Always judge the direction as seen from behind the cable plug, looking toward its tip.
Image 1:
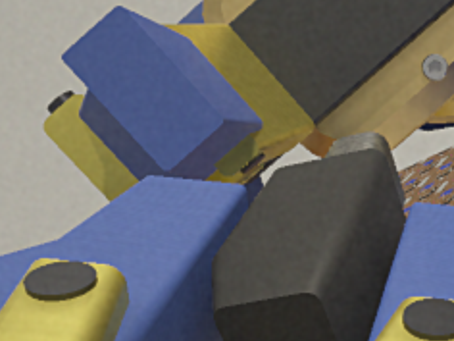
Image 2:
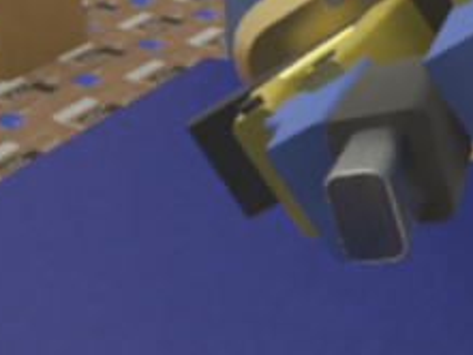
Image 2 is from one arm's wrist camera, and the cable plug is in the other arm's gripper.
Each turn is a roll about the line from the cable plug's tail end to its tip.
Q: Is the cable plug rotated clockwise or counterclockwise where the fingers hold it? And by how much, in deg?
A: counterclockwise, 18.3°

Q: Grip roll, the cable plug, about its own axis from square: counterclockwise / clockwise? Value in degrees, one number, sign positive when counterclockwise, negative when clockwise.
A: 18.3
